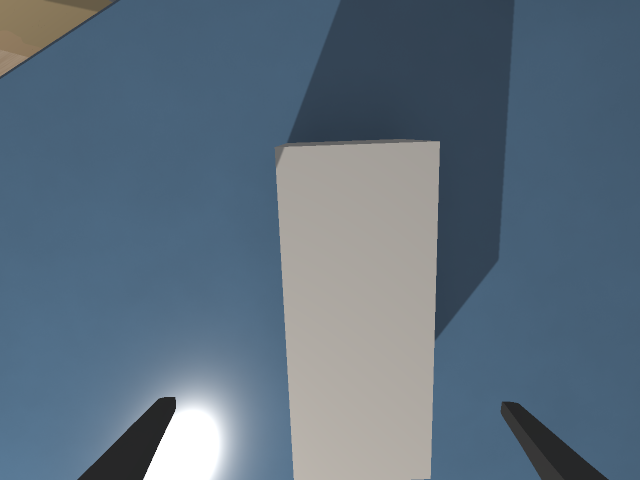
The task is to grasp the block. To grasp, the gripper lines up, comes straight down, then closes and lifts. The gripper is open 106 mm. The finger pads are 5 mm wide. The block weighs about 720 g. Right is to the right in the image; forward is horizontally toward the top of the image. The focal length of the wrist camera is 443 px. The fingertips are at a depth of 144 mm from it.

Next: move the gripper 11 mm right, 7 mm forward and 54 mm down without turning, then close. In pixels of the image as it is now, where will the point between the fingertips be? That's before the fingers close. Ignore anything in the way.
(358, 316)

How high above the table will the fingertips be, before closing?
74 mm

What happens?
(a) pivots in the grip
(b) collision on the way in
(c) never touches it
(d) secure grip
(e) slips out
d
